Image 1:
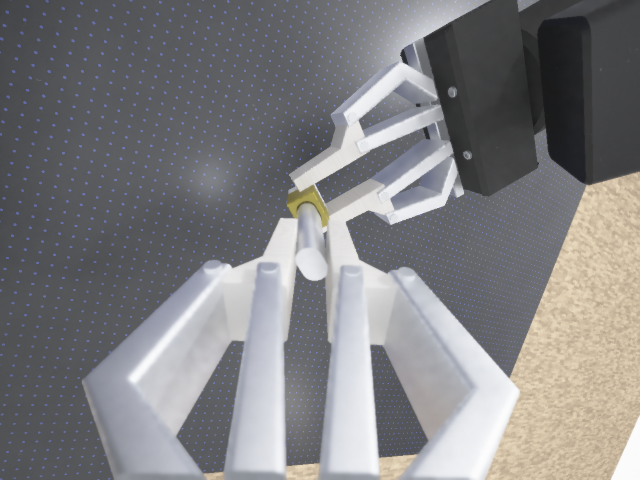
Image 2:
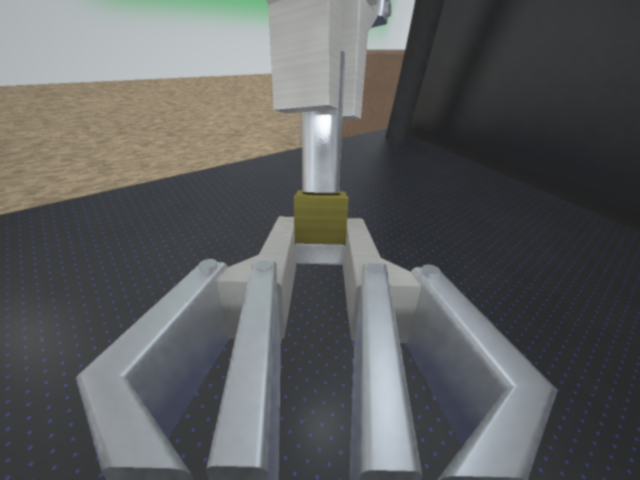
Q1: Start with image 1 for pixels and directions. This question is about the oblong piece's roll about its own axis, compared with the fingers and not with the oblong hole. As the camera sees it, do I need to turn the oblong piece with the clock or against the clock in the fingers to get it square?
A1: with

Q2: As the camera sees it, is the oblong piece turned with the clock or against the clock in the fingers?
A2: against
